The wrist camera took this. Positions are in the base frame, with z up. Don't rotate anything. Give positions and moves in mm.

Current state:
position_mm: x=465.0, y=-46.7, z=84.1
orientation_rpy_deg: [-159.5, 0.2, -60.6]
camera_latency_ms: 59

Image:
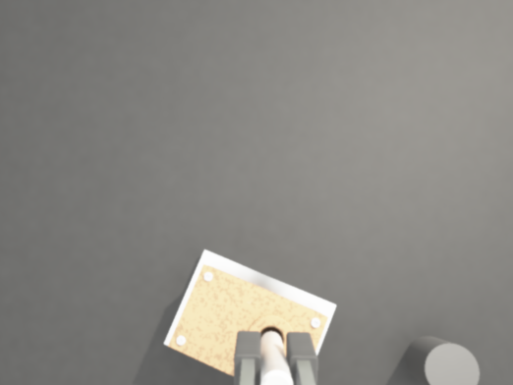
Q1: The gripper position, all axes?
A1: x=465.0, y=-46.7, z=84.1
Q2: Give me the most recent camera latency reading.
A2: 59 ms
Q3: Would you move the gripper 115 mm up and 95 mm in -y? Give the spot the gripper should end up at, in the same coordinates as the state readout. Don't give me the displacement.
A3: x=465.0, y=-141.7, z=199.1
